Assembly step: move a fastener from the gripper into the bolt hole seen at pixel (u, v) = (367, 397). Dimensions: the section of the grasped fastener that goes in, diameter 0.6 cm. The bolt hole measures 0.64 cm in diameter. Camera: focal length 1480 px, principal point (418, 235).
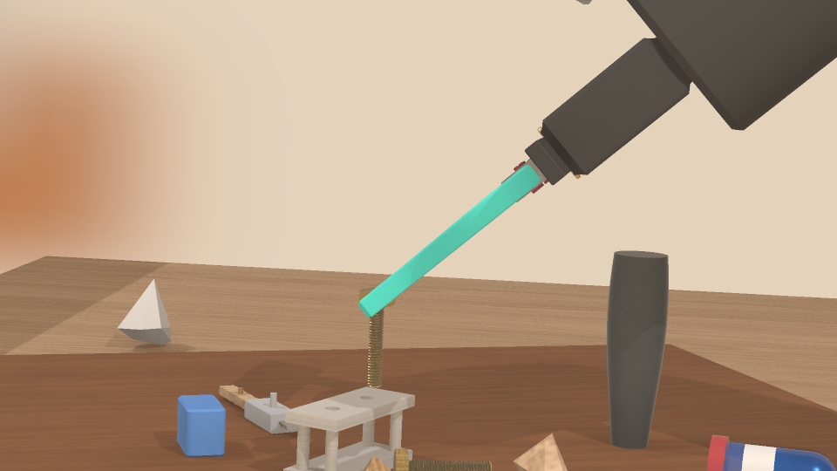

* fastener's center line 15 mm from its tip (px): (375, 349)
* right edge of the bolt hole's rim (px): (375, 398)
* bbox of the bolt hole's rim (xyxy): [359, 395, 374, 399]
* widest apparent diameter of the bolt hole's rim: 15 px
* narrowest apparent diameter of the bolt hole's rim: 3 px
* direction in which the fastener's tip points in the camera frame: [-0.04, 0.98, 0.17]
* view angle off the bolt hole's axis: 77°
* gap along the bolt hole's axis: 10.2 mm
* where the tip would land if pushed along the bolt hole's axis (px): (373, 410)
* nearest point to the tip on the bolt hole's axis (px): (368, 373)
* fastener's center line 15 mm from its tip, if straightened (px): (376, 349)
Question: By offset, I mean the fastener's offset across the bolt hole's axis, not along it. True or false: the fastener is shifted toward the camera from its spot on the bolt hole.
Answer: True
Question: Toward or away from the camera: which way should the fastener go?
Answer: Away from the camera
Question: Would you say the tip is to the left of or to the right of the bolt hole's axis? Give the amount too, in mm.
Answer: right, 2.7 mm
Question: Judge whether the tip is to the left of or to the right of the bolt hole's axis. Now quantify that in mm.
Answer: right, 2.7 mm
